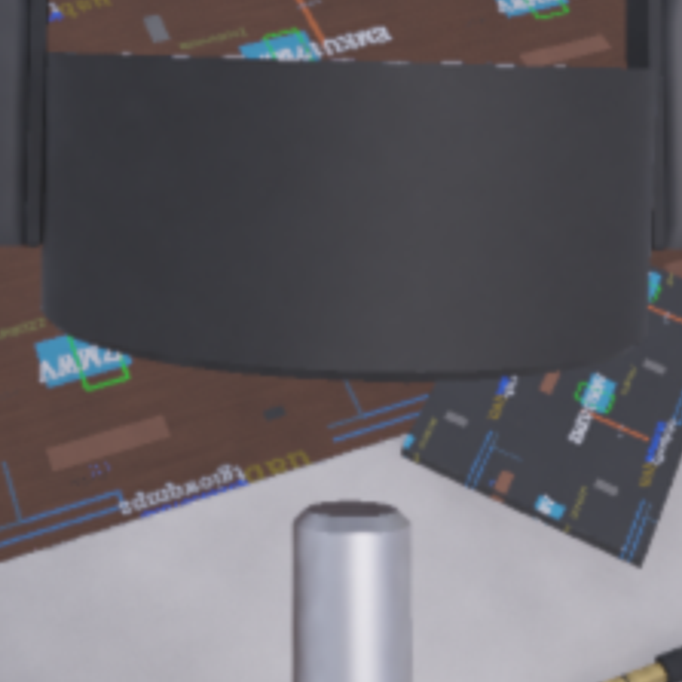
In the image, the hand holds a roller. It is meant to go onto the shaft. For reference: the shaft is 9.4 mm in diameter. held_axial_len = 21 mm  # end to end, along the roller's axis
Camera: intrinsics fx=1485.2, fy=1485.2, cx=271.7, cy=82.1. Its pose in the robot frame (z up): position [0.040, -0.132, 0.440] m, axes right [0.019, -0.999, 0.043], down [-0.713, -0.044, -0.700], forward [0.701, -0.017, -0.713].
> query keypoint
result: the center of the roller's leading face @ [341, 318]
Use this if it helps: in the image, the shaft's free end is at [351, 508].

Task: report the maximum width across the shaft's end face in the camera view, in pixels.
92 px

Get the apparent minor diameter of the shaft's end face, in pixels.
17 px

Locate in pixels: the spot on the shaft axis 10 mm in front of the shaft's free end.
[350, 381]

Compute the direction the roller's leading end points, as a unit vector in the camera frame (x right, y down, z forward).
[-0.03, 1.00, 0.02]

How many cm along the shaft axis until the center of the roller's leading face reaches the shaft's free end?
1.50 cm

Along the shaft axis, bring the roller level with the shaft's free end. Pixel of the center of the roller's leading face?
[342, 509]

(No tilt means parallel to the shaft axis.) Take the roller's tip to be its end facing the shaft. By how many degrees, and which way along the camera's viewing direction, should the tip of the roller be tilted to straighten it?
7° toward the camera

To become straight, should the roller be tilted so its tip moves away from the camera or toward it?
It should be tilted so its tip moves toward the camera.

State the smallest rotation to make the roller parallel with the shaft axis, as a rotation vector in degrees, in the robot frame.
[-1, 7, 1]

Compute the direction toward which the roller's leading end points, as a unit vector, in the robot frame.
[-0.70, -0.02, -0.71]

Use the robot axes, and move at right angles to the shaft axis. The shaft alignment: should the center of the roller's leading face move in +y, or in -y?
-y

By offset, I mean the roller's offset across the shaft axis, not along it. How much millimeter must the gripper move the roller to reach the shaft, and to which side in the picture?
0.7 mm to the right

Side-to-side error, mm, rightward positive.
-0.7 mm

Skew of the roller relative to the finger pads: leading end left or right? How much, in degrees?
left, 1°
